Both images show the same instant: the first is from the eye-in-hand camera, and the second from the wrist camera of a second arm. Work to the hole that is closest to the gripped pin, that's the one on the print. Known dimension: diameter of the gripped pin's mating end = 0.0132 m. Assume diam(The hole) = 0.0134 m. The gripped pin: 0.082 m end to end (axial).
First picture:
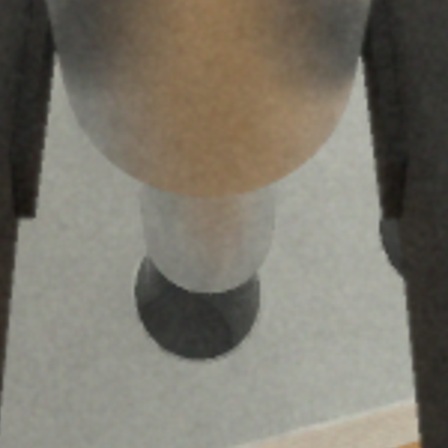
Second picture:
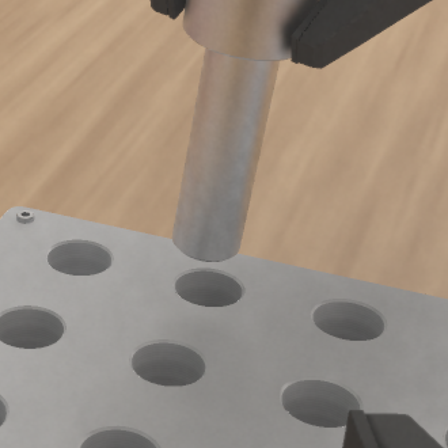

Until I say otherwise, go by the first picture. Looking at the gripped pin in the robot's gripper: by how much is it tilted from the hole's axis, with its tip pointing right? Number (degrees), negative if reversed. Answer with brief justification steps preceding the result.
Tip at (208, 226)
50 mm back along its center line: (208, 22)
If it were straight, that would be at (268, 25)
The difference has a component of 58.3 px left
At about 13.52 px/mm, that's 58.3 / 13.52 = 4.3 mm
Its upper end leans asin(4.3 / 50) = 5° that way, so its tip points right
Answer: +5
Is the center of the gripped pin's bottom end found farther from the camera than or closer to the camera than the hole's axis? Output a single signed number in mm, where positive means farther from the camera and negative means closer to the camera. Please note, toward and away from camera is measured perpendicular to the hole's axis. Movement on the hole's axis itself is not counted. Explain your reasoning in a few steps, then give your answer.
The first picture: tip at (208, 226), hole at (198, 290)
The second picture: tip at (205, 245), hole at (208, 287)
Let g be the gap along the axis, d the offset away from the first picture's camera, and s the offset to the right in the first picture
s ≈ -0.9 mm
In the first picture it looks 5.9 mm out along the axis: 0.26 g + 0.97 d + 0.01 s = 5.9
In the second picture it looks 8.0 mm out along the axis: 0.84 g - 0.38 d + 0.37 s = 8.0
Solving: g = 11.3 mm, d = 3.1 mm
Answer: +3.1
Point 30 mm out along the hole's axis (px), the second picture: (222, 153)
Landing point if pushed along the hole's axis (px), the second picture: (200, 293)
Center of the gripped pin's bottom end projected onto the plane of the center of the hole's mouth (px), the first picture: (199, 258)
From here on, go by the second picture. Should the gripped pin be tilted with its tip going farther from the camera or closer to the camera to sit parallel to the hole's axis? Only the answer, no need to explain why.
Closer
